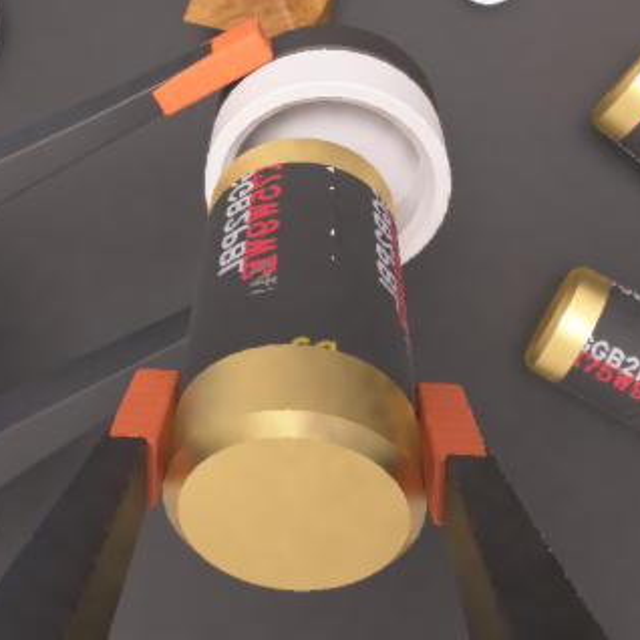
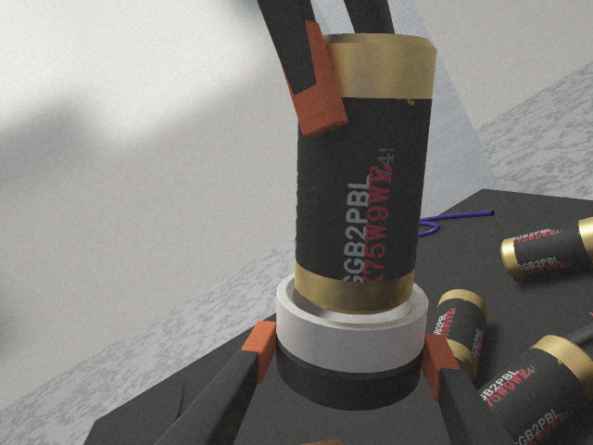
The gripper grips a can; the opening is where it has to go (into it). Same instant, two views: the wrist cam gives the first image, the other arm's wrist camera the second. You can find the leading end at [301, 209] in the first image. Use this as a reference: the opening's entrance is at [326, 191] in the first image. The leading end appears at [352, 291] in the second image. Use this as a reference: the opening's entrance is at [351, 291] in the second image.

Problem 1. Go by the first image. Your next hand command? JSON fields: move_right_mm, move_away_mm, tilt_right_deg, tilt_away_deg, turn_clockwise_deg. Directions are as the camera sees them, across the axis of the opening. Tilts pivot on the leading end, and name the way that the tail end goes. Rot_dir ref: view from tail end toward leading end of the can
{"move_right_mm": 4.1, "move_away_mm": -2.3, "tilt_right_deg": 0, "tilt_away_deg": 0, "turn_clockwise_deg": 0}
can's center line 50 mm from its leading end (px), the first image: [294, 438]
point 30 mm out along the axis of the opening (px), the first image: [327, 308]
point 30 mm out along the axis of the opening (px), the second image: [357, 184]
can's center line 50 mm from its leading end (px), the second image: [364, 94]
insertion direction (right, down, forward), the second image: [-0.02, 0.96, 0.28]
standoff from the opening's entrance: 2 mm
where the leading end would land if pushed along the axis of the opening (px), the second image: [351, 298]
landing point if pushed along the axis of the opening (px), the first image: [301, 202]
